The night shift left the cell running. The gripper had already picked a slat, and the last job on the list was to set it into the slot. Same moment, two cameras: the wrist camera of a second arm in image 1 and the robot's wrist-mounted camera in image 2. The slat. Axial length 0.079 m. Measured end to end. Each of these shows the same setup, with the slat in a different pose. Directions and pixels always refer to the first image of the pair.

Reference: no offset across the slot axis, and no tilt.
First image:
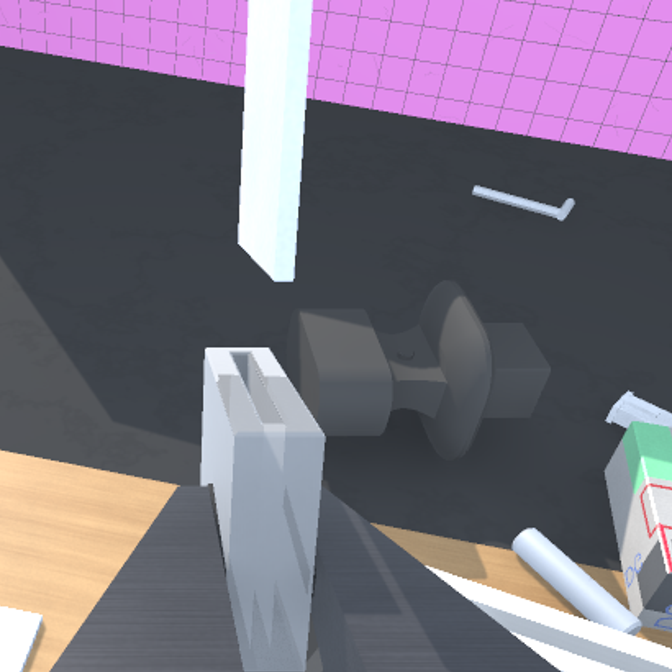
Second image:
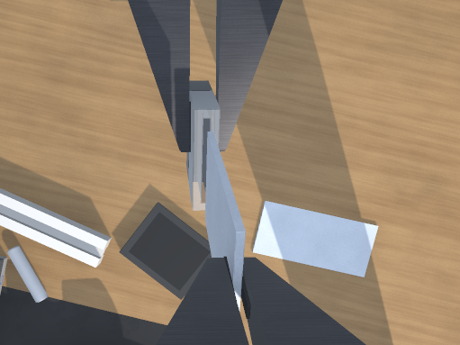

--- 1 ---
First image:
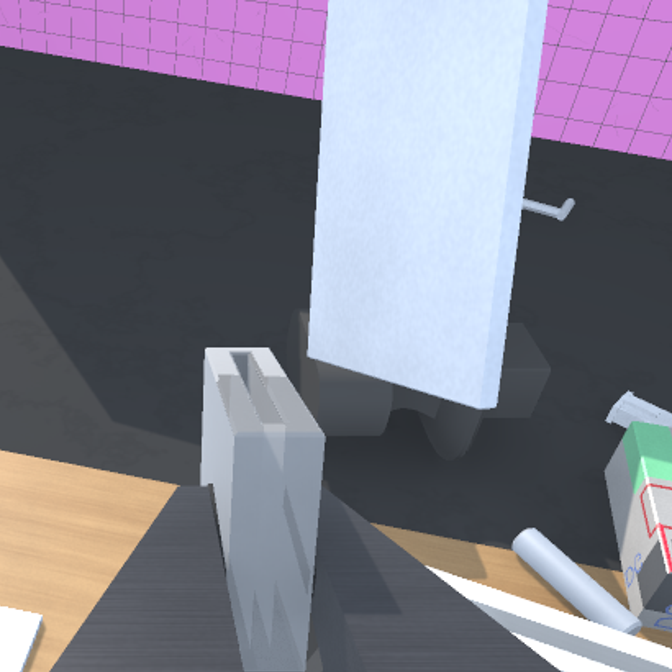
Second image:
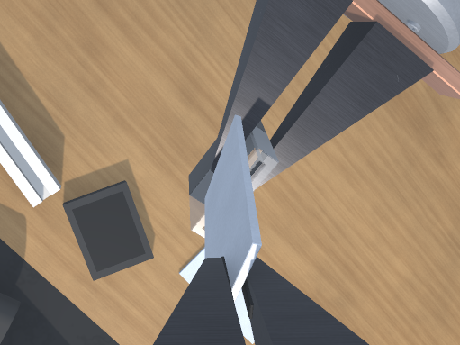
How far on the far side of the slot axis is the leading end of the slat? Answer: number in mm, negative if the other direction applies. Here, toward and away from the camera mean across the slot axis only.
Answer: -8.3

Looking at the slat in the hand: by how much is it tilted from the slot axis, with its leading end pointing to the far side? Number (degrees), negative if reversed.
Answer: -4

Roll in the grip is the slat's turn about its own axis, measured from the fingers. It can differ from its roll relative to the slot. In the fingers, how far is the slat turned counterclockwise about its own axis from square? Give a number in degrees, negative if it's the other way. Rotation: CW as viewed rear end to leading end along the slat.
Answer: -15

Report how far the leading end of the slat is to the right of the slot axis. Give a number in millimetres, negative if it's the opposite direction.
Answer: 17.2

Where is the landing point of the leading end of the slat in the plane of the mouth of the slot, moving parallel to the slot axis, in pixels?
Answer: (385, 406)

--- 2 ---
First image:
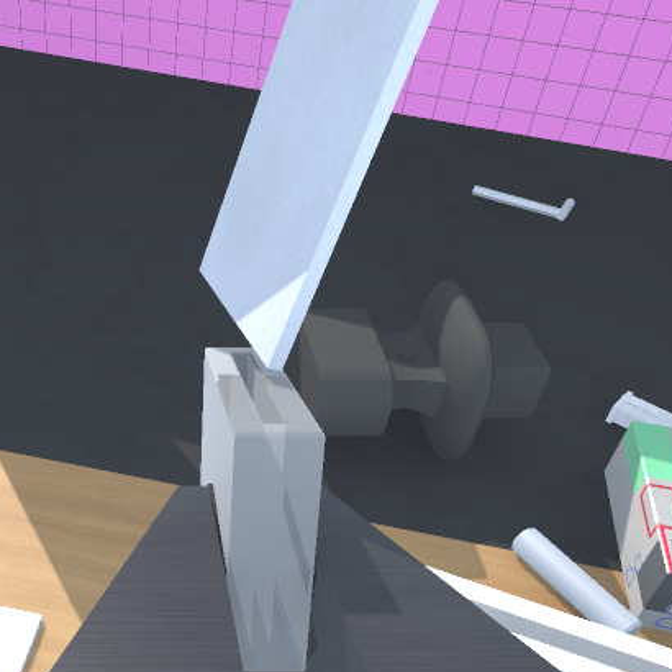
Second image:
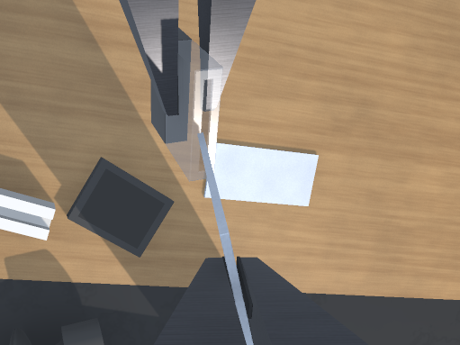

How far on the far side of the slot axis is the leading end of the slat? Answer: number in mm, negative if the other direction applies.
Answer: 17.7

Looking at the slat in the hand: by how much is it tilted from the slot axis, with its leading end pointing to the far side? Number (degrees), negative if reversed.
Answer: 8

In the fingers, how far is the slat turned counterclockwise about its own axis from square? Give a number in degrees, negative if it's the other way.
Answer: 13

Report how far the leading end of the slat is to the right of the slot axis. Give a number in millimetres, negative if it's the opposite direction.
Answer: -3.3

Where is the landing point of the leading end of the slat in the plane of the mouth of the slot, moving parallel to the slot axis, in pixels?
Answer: (234, 353)

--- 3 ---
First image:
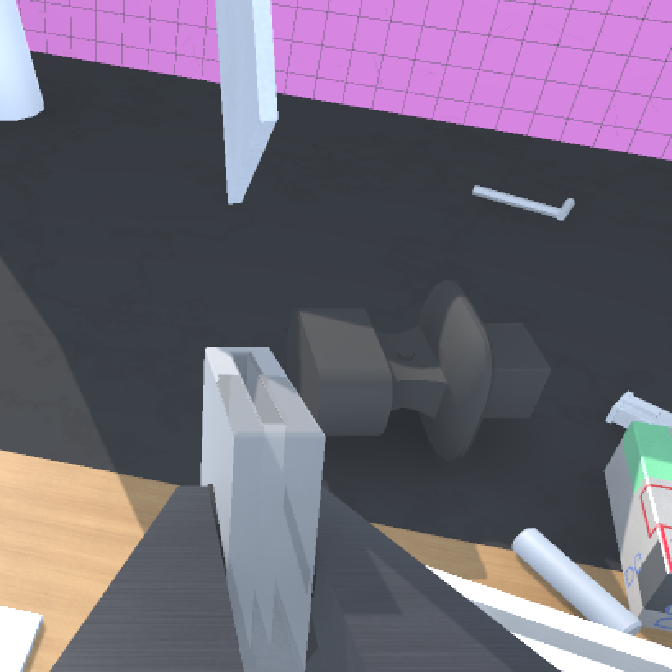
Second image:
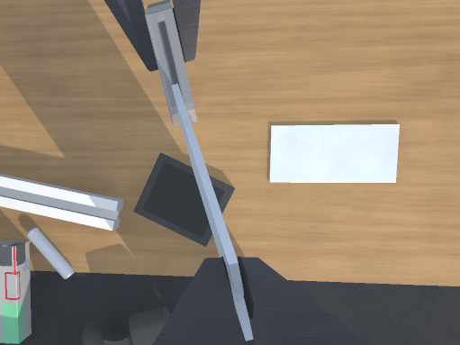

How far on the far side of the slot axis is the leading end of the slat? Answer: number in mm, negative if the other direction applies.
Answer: 15.3

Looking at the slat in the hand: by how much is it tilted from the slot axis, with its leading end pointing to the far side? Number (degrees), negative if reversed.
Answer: -19

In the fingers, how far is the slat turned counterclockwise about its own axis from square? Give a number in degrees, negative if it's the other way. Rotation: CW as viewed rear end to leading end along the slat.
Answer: 13

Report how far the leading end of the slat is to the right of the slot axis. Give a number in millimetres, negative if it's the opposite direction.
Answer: -2.3

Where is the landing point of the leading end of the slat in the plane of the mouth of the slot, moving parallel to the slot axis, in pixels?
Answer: (240, 356)
